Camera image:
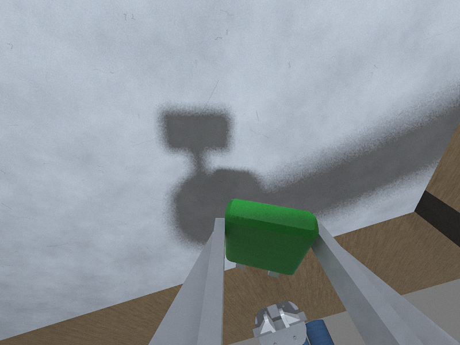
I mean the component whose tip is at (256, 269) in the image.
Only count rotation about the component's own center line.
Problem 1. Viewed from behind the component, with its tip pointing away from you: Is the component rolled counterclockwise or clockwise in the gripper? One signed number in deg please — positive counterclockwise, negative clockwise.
-13
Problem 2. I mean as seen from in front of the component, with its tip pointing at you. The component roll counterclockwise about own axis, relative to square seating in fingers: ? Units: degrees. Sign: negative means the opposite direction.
13
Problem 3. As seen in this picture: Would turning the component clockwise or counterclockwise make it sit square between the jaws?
Counterclockwise
